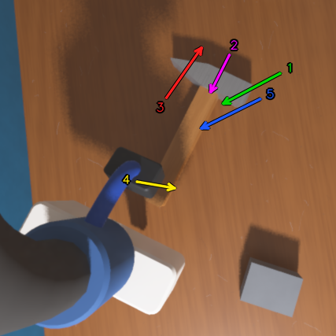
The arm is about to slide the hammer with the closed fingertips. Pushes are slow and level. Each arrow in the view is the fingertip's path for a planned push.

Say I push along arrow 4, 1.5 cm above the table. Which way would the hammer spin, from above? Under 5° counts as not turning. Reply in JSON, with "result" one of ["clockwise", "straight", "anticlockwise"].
{"result": "anticlockwise"}
